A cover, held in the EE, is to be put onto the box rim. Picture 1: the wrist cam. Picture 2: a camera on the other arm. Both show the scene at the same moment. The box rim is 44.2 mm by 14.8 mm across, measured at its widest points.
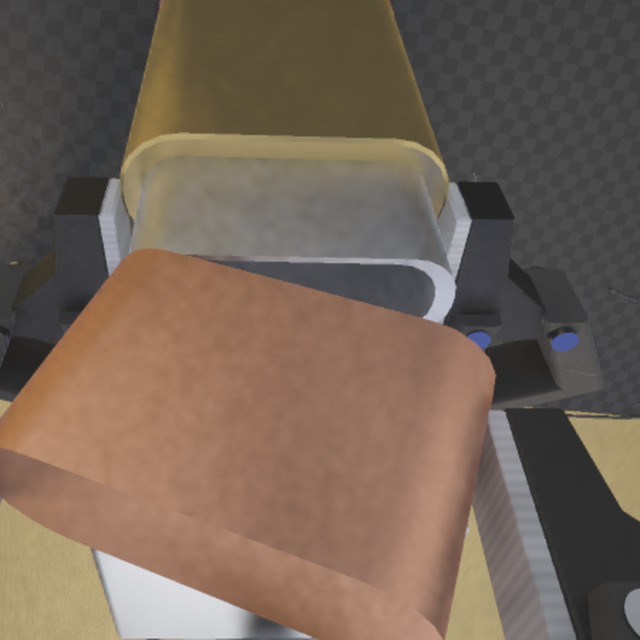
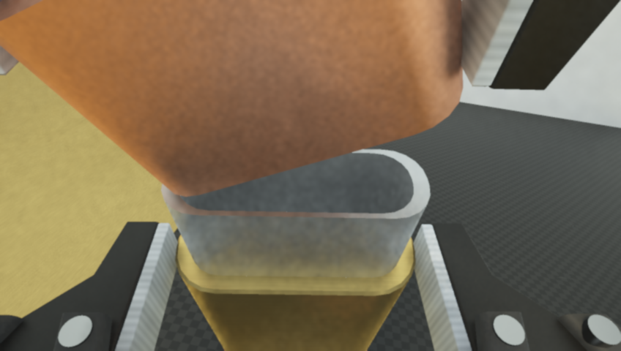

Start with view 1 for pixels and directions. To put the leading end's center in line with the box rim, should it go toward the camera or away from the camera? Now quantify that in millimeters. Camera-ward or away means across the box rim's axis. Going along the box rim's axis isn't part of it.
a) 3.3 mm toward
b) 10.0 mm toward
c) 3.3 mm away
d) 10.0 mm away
c
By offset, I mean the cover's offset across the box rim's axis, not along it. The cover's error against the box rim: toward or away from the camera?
Toward
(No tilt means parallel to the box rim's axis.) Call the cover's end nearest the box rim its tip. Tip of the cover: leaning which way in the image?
Right
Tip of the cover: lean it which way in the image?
Left
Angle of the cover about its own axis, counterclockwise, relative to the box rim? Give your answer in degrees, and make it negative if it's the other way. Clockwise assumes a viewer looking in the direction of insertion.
3
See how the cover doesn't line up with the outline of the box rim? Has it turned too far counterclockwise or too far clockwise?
counterclockwise
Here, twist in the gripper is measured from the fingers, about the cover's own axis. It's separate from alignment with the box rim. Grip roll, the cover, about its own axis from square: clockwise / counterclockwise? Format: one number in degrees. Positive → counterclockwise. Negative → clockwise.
3
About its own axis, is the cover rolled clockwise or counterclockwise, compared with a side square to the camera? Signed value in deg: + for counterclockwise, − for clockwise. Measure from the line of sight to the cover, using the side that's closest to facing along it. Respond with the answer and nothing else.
15
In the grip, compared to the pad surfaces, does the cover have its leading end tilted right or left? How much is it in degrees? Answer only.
22° right
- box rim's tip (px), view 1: (289, 298)
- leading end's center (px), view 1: (293, 334)
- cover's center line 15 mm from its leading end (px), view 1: (245, 435)
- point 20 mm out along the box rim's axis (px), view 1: (295, 424)
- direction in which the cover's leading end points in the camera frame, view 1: [0.36, -0.68, 0.63]
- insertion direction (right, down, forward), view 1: [-0.01, -0.72, 0.70]
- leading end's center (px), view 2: (296, 124)
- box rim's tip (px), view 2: (296, 179)
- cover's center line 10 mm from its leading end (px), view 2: (268, 71)
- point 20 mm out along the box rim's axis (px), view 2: (297, 76)
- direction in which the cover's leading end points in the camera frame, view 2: [0.35, 0.58, 0.74]
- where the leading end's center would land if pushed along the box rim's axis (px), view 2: (296, 164)
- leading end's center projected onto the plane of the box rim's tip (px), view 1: (290, 280)
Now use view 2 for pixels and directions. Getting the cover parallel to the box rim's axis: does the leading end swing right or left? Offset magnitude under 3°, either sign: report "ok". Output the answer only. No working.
left
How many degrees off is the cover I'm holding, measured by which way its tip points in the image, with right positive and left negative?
22°
